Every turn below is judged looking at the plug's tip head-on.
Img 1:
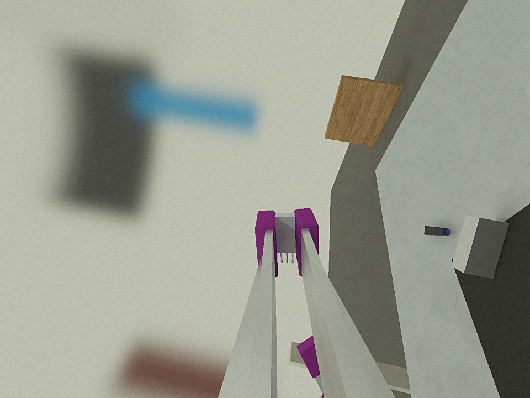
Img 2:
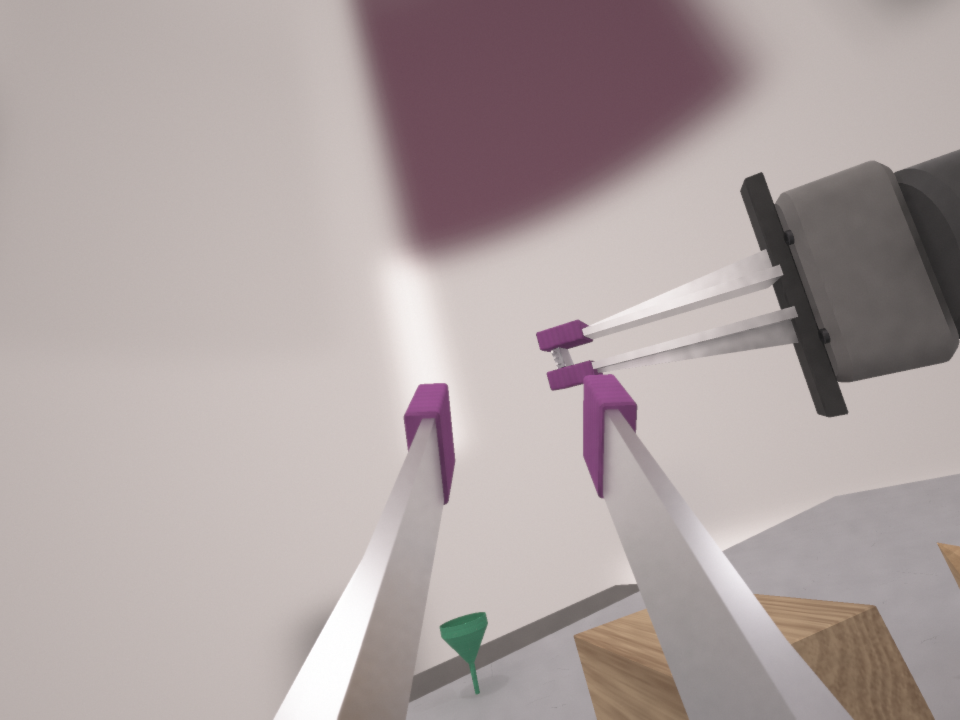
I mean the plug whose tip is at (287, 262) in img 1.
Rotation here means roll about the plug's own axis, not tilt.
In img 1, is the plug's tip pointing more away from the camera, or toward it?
away

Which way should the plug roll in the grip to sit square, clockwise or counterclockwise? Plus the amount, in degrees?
6° clockwise
